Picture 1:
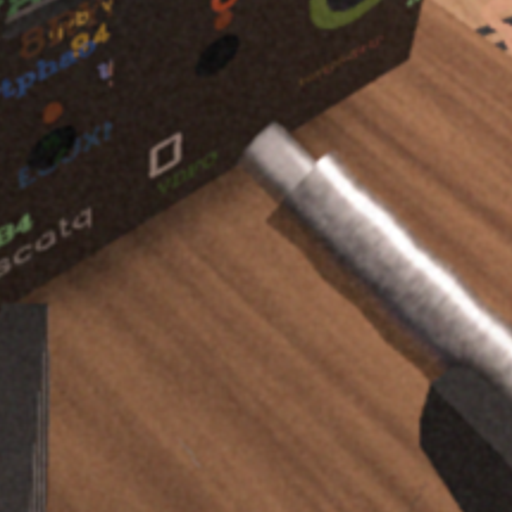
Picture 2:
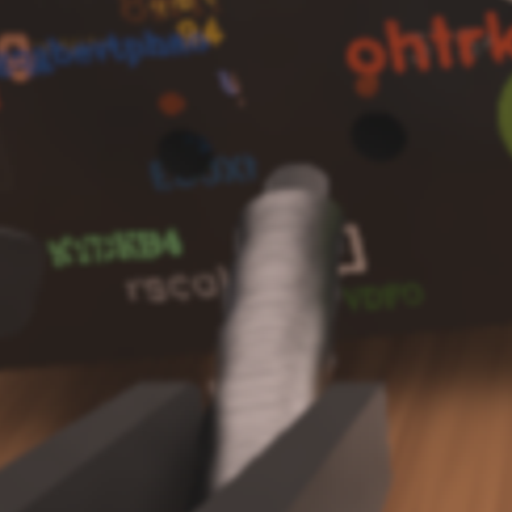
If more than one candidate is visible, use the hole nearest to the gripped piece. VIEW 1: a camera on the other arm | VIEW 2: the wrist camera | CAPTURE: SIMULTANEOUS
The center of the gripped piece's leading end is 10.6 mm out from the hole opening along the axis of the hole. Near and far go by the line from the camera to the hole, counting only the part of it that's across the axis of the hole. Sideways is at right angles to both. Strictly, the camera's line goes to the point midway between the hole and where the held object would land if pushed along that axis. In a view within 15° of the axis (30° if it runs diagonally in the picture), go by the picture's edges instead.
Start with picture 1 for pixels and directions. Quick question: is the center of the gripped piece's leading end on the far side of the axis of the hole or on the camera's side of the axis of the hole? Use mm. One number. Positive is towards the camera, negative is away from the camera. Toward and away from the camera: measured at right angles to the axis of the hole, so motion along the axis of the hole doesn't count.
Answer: 2.5
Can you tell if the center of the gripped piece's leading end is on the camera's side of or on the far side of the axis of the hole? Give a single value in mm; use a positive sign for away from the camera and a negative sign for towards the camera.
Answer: -2.5
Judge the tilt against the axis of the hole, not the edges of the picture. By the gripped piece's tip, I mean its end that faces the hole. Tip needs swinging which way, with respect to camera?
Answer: Away from the camera.
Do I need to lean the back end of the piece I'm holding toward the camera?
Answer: Yes.
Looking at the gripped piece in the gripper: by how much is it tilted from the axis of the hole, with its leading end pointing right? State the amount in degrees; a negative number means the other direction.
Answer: -2
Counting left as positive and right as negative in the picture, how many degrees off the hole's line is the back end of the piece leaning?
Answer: -2°
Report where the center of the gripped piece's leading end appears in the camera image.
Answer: (255, 142)
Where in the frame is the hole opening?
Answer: (217, 55)
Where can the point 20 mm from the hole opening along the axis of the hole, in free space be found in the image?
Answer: (352, 196)
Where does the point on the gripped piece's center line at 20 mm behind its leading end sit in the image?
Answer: (418, 301)
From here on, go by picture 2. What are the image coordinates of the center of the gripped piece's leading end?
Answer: (297, 185)
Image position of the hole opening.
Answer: (378, 136)
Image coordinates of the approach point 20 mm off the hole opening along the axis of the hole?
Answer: (303, 241)
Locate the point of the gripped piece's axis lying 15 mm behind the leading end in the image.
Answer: (280, 309)
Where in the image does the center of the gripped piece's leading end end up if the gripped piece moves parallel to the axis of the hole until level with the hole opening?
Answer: (338, 133)
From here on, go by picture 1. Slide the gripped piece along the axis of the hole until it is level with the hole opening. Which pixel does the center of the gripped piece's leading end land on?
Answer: (187, 68)
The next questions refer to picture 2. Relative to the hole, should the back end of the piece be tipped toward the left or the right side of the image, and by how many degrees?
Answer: Toward the left side, 20 degrees
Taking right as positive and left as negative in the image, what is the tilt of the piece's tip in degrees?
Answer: -20°
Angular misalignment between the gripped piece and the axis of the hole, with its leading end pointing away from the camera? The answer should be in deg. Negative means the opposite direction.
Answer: -4
